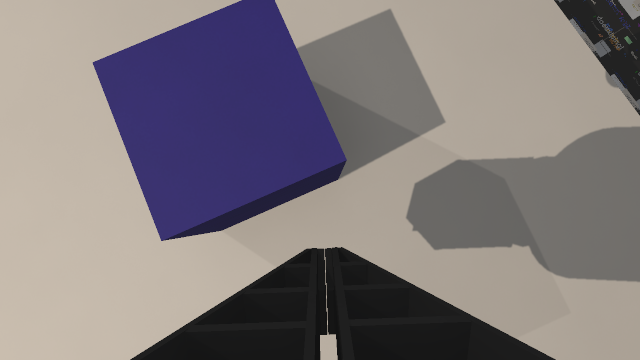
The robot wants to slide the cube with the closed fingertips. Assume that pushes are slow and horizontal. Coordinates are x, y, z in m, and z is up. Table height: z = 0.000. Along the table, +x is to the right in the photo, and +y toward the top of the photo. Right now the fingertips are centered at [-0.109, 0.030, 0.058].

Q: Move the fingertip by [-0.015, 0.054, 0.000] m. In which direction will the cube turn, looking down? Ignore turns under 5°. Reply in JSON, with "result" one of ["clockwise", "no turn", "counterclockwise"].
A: {"result": "counterclockwise"}
